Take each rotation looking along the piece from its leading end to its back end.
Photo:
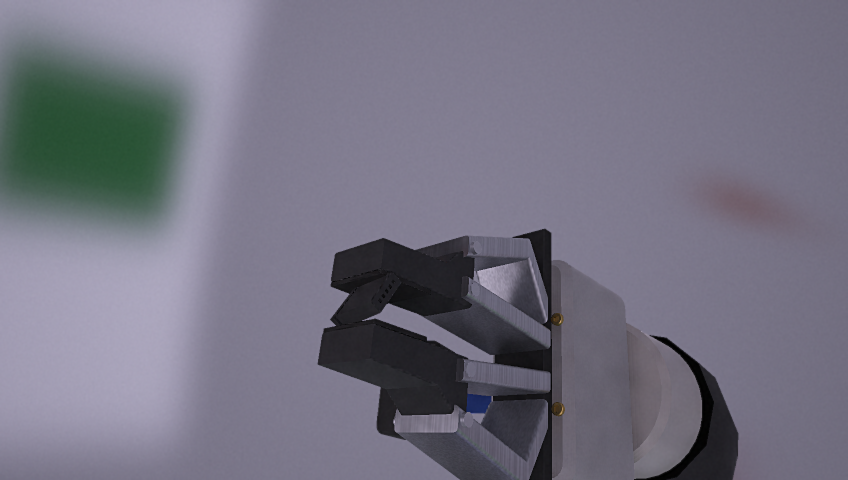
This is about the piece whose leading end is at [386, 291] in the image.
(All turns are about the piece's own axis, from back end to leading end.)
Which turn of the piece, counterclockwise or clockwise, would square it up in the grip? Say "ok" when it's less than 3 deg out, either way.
counterclockwise
